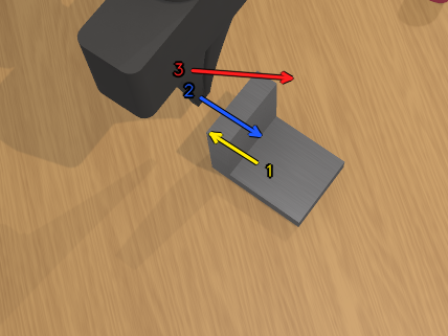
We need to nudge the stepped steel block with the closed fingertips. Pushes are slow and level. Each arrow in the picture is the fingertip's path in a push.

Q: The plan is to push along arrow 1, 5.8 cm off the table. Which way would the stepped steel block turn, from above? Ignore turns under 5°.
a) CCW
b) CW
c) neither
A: b
